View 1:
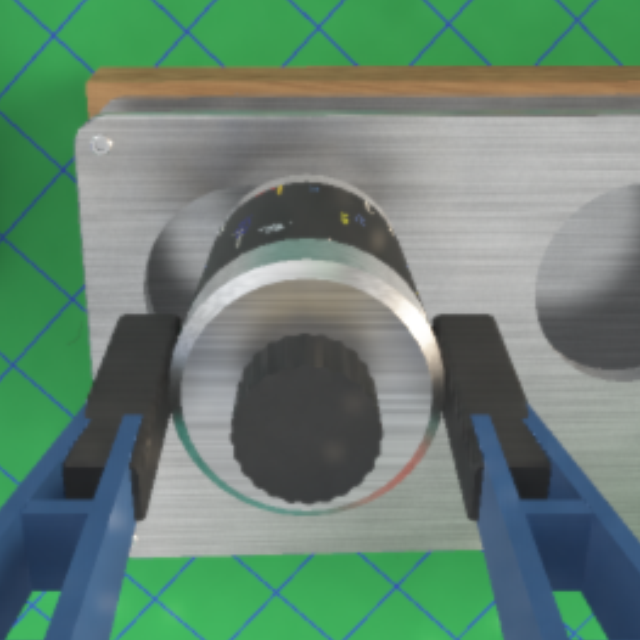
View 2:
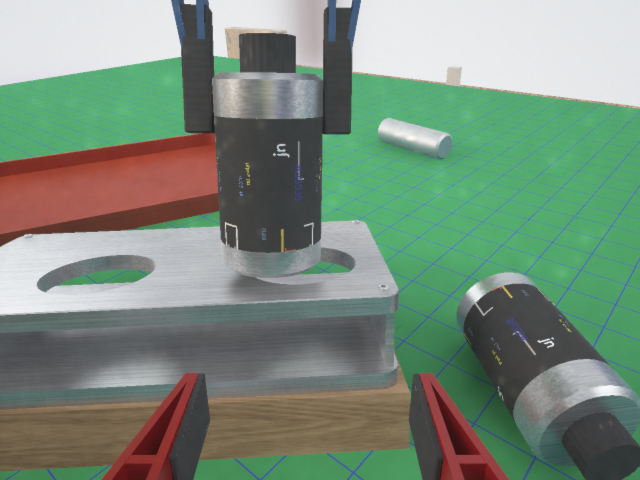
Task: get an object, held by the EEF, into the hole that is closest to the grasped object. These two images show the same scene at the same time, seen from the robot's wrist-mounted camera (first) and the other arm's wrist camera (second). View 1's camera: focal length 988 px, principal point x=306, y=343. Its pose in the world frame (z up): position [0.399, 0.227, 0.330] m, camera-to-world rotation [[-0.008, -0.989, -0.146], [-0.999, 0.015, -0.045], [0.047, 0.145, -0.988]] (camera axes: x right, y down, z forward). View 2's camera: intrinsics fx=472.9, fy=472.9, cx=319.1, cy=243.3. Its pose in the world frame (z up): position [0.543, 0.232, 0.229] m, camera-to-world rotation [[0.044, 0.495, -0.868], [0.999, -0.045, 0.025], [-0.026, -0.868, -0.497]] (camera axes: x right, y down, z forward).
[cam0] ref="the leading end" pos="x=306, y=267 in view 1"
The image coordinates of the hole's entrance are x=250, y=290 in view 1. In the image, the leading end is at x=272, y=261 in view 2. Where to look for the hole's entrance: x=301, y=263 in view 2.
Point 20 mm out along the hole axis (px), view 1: x=249, y=322
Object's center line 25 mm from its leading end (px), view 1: x=306, y=303
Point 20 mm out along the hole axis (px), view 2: x=299, y=215
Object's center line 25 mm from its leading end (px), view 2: x=270, y=198
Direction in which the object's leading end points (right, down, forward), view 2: [-0.01, 0.95, 0.32]
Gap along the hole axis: 3.7 mm
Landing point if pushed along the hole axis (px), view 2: x=272, y=270
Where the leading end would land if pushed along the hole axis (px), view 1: x=305, y=262
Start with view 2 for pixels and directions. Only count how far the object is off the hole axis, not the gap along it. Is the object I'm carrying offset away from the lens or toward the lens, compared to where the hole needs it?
It's offset toward the lens.
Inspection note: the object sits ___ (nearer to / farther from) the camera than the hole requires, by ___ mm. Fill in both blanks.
Nearer to, 5.4 mm
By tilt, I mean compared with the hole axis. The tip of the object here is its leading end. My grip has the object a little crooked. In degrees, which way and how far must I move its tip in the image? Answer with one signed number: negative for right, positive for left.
-2.7°
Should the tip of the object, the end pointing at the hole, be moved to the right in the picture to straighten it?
Yes
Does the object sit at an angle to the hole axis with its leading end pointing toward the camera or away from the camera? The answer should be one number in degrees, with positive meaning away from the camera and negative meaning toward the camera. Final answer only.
1.1
